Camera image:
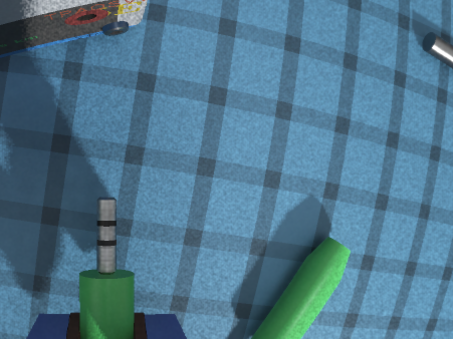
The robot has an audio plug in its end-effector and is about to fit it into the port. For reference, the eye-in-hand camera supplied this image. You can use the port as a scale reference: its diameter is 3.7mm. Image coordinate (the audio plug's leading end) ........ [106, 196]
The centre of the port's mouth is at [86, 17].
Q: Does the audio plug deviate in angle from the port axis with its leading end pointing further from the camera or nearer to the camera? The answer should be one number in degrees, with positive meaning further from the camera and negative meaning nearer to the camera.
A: 7
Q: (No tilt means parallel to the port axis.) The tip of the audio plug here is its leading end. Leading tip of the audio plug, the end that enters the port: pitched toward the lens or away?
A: Away
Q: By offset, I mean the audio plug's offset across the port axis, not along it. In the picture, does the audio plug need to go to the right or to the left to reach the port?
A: It needs to go to the right.
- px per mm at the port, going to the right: 5.5
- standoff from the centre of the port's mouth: 32.9 mm
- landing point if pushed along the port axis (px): [69, 20]
